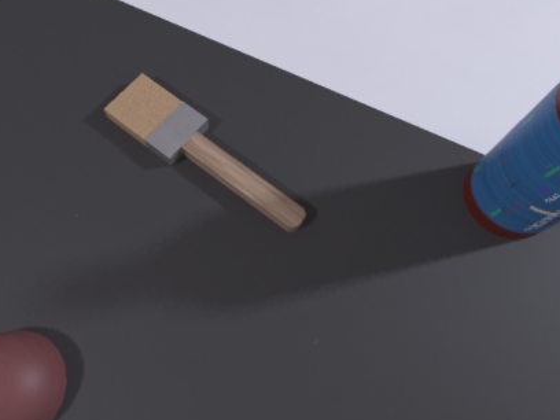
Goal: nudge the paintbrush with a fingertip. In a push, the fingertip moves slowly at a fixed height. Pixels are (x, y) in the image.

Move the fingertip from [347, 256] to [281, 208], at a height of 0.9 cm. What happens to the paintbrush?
It slides along with almost no turn.
